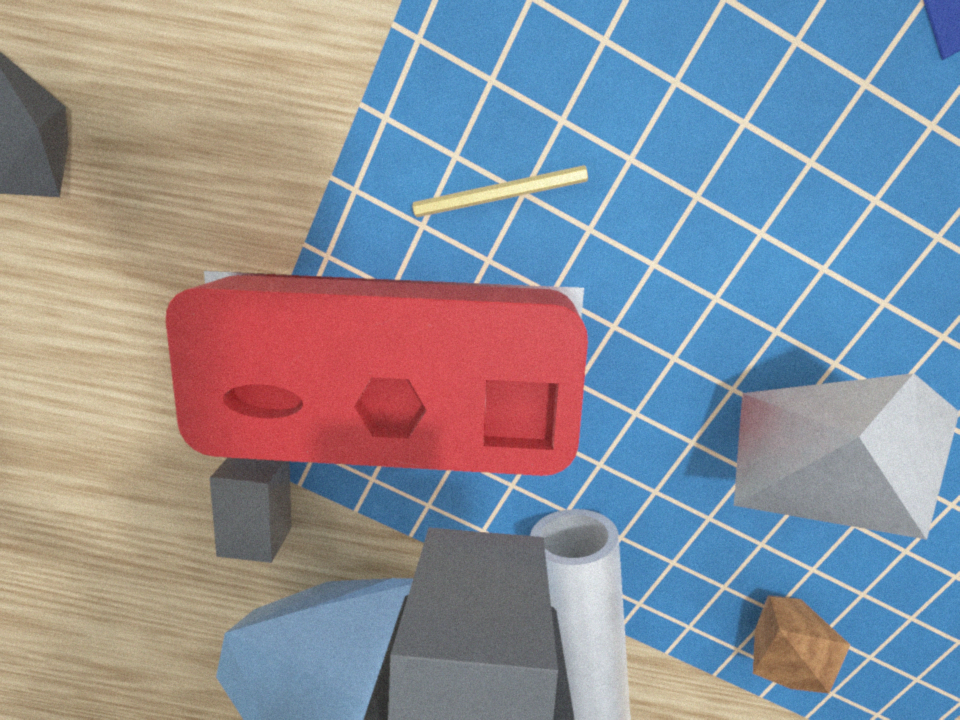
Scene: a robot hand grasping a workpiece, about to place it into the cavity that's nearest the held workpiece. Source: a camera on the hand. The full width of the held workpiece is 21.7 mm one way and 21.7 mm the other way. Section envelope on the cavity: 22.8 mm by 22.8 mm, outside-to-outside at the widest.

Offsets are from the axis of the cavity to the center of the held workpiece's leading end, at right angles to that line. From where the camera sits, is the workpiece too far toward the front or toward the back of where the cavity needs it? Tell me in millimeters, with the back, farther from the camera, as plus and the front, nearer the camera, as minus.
+3.2 mm

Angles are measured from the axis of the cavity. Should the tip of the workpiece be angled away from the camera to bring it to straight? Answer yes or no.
no

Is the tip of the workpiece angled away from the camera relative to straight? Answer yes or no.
yes

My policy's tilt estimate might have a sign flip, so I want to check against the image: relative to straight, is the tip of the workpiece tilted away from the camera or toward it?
The tip is tilted away from the camera.

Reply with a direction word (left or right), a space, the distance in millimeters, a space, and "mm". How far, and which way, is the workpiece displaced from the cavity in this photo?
left 7.9 mm

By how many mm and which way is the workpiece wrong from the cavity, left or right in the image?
7.9 mm left

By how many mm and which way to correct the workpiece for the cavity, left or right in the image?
7.9 mm right
